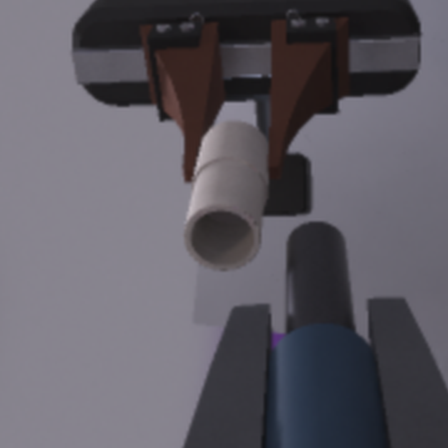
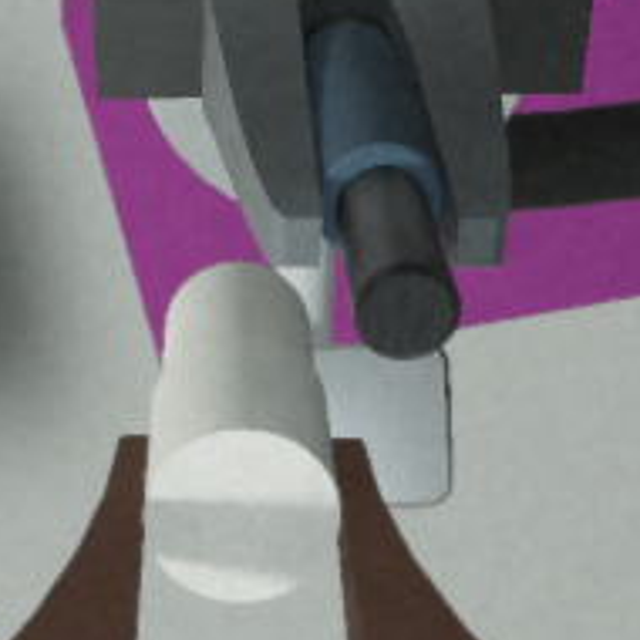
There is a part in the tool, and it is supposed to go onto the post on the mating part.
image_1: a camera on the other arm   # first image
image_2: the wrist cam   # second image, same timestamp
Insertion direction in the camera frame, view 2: [0.11, -0.49, 0.87]
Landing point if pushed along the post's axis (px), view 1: [220, 251]
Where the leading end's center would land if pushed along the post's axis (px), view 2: [237, 310]
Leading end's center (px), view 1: [222, 238]
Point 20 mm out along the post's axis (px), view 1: [313, 203]
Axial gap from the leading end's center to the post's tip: 5.8 mm
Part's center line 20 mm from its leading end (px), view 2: [238, 396]
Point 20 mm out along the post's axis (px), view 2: [424, 381]
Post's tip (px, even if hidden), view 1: [315, 244]
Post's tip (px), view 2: [408, 315]
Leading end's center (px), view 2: [237, 328]
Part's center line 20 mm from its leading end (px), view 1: [228, 198]
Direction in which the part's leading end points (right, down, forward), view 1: [0.06, 0.50, -0.86]
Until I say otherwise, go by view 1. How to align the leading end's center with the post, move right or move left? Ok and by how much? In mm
20.8 mm right
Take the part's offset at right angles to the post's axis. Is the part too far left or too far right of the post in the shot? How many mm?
Left, 20.8 mm
